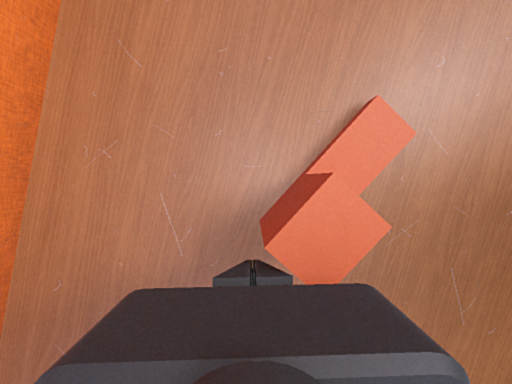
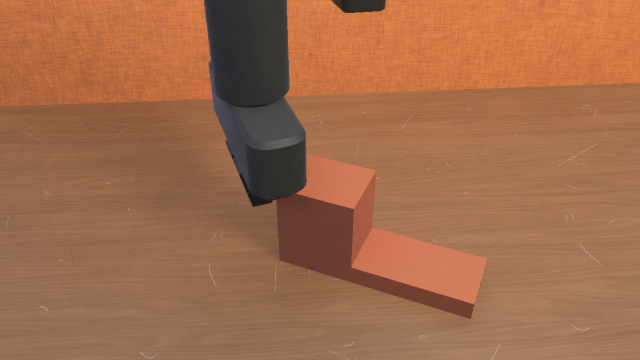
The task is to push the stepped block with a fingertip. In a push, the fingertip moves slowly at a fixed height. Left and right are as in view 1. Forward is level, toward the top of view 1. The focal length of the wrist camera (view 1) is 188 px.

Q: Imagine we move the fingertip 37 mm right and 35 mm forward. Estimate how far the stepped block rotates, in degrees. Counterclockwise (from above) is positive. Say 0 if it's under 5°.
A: 0
